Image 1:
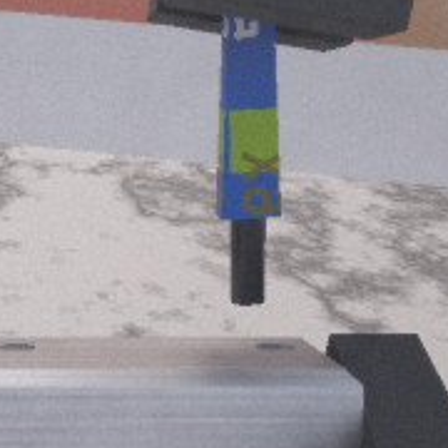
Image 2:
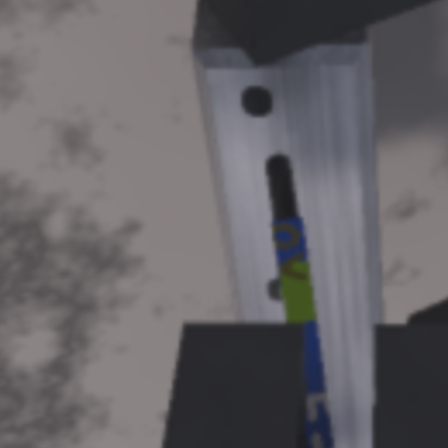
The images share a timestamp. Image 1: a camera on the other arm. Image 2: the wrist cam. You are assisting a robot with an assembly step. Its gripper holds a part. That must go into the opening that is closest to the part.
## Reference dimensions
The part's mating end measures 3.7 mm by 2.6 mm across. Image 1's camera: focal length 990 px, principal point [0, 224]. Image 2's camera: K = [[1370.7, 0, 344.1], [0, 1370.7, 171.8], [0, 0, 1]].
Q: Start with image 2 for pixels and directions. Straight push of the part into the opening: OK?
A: Not yet. Swing the part's tail end 9° left and 2° to the near side, pivoting on its tip. Move the part 2.6 mm left and 3.4 mm to the near side. Then slide it straight in.
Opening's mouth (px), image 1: [275, 346]
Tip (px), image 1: [247, 301]
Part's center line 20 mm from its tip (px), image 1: [248, 121]
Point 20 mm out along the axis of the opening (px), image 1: [280, 169]
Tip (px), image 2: [278, 165]
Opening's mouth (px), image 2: [256, 101]
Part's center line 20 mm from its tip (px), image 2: [302, 327]
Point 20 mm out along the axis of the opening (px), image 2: [244, 248]
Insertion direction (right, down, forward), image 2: [0.01, -0.70, 0.71]
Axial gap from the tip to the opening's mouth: 5.5 mm
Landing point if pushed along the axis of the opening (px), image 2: [280, 128]
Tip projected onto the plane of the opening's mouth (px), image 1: [246, 351]
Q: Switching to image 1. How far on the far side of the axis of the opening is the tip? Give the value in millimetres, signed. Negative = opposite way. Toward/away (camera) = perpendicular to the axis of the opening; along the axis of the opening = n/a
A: -3.0
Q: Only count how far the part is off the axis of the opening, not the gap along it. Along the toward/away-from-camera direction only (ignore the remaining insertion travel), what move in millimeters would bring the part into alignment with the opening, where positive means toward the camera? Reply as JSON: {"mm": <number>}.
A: {"mm": -3.0}
